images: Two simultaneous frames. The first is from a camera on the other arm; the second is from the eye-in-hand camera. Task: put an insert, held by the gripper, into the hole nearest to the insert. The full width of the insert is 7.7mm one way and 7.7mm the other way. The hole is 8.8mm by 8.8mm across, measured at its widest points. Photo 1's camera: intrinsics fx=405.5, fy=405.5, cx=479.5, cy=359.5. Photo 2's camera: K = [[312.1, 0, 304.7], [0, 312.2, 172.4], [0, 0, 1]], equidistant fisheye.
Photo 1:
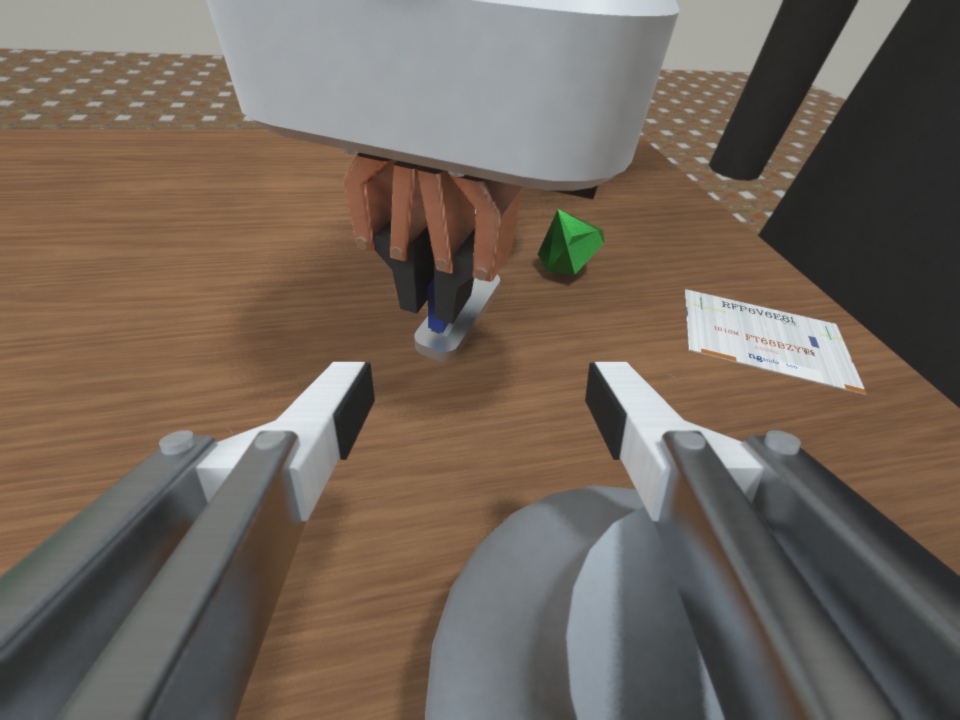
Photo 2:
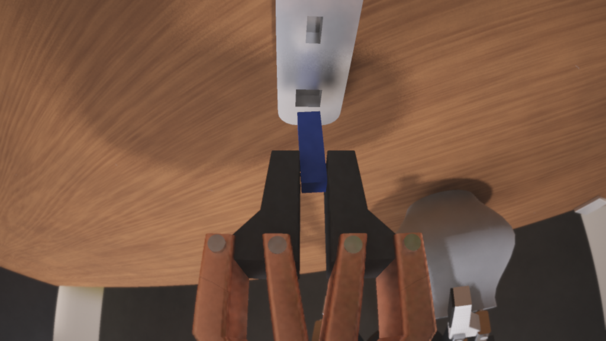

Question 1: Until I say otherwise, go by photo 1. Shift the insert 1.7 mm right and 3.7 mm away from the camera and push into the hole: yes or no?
No. Swing the insert's back end 4° away from the camera, pivoting on its leading end. Twist it 3° clockwise, as seen from its back end. Then make that move, and push it straight in.
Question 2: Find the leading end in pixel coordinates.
(438, 325)
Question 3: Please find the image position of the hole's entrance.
(442, 328)
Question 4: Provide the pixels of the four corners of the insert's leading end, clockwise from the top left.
(434, 317), (449, 322), (443, 333), (428, 328)
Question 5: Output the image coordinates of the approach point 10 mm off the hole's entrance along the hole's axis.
(442, 313)
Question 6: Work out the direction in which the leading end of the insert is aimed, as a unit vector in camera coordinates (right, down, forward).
[-0.09, 0.61, 0.79]
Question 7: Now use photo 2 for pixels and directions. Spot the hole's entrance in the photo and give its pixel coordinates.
(308, 98)
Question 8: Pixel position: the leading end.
(308, 118)
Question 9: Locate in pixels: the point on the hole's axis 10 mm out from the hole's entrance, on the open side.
(309, 120)
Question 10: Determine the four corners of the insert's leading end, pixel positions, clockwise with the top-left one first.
(297, 112), (320, 111), (319, 124), (297, 125)
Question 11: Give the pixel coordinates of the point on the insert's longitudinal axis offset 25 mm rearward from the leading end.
(313, 184)
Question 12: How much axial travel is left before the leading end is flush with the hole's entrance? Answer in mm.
5.6 mm
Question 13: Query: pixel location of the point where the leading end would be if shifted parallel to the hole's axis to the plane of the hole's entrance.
(308, 106)
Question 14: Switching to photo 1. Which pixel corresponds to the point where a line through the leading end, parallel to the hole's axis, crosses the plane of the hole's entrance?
(438, 333)
